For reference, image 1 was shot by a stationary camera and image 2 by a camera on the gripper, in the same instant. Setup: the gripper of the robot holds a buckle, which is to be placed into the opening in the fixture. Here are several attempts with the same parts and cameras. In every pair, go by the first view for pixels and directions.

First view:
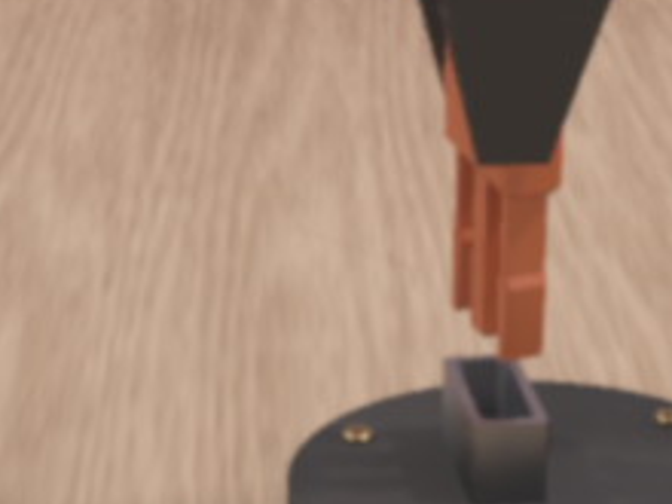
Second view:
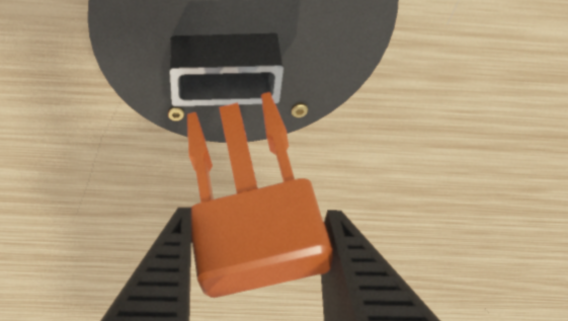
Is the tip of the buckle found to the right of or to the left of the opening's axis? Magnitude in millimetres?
right, 0.1 mm
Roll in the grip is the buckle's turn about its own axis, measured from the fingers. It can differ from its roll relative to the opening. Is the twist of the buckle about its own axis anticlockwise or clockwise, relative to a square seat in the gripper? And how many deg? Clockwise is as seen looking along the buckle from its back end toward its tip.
anticlockwise, 15°
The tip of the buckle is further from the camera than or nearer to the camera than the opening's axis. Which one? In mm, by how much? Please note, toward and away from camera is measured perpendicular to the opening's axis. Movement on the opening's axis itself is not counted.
nearer, 0.6 mm
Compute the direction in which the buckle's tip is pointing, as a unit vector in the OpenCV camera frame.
[-0.02, 0.96, 0.30]

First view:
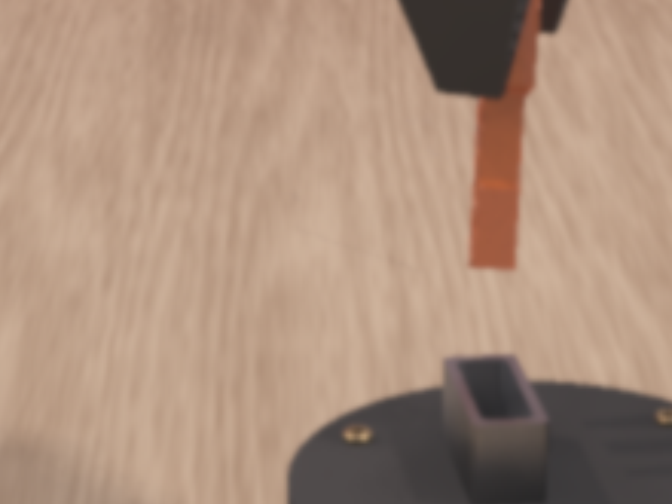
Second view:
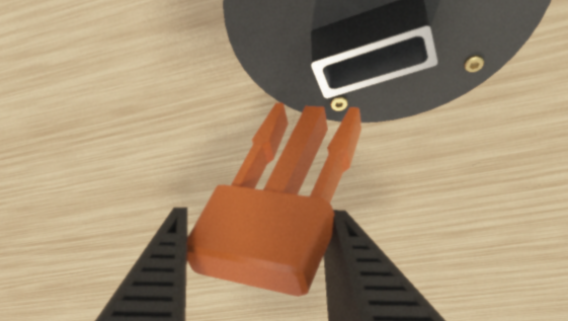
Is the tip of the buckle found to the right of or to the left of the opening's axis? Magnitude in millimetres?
left, 0.9 mm
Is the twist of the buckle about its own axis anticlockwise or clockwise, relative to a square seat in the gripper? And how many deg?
anticlockwise, 19°
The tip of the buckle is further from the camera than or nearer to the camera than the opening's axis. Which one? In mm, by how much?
further, 14.1 mm
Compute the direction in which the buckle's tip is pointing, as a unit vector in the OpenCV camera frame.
[-0.06, 0.99, -0.15]

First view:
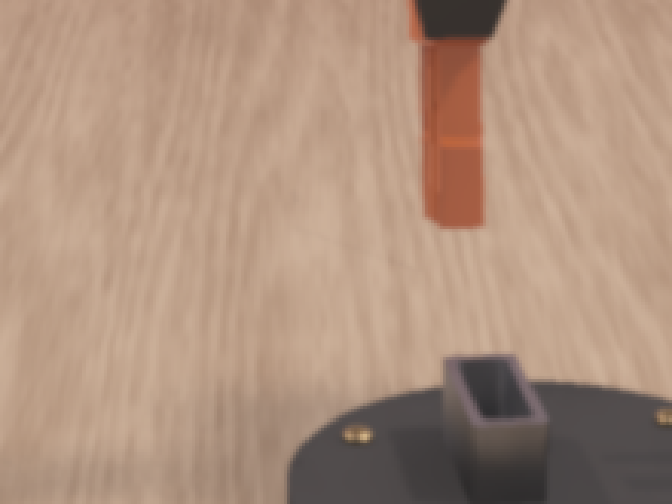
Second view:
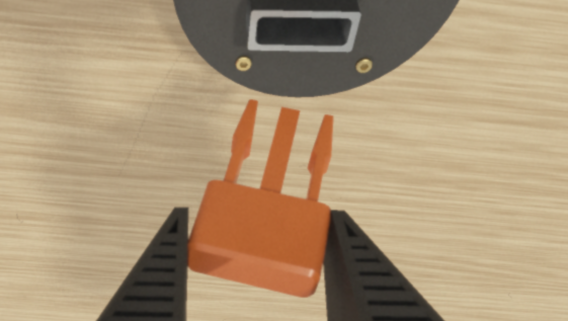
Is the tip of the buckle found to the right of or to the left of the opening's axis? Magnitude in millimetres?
left, 7.0 mm
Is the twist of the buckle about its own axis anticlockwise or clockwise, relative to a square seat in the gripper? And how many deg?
clockwise, 1°
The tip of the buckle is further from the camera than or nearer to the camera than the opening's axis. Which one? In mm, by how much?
further, 3.6 mm
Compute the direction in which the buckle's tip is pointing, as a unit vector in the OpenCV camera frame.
[0.02, 1.00, -0.04]

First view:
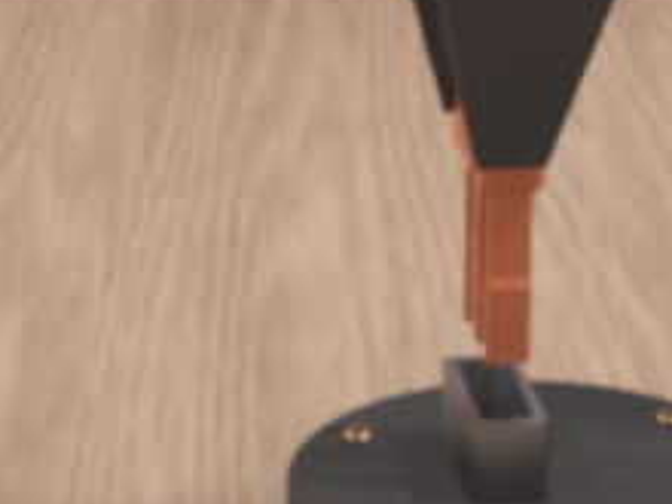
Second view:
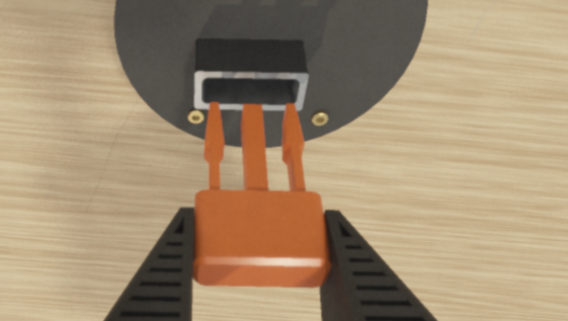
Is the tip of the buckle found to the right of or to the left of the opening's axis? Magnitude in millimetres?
0.0 mm
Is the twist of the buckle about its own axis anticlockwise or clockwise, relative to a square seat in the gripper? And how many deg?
0°
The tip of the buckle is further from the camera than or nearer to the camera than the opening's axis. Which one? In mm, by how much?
0.0 mm
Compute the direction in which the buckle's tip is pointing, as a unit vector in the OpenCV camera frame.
[-0.01, 0.98, 0.20]

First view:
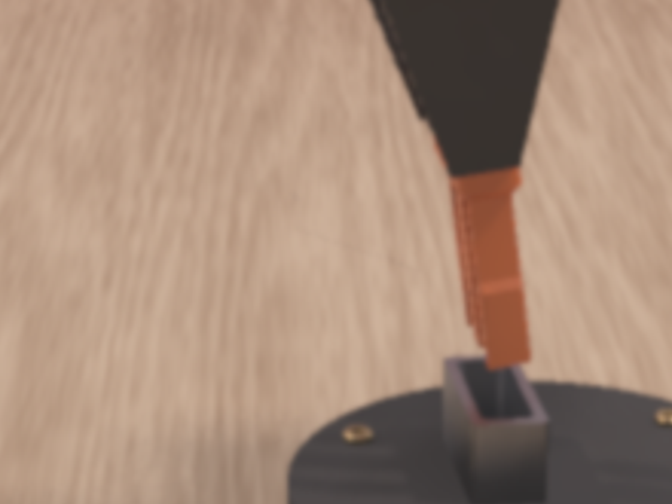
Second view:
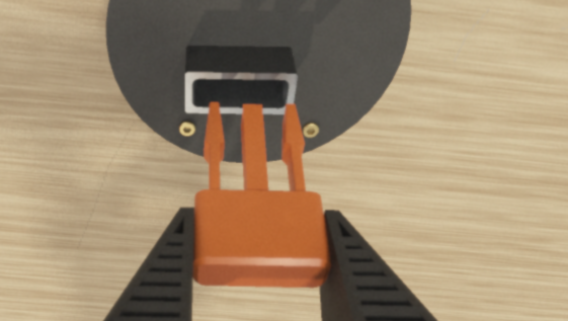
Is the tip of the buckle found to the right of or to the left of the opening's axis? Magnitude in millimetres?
right, 0.5 mm
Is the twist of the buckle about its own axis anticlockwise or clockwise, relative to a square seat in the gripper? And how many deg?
0°
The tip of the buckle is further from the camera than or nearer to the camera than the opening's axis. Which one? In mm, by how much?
nearer, 2.3 mm
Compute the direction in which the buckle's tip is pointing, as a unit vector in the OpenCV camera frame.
[0.12, 0.97, 0.22]
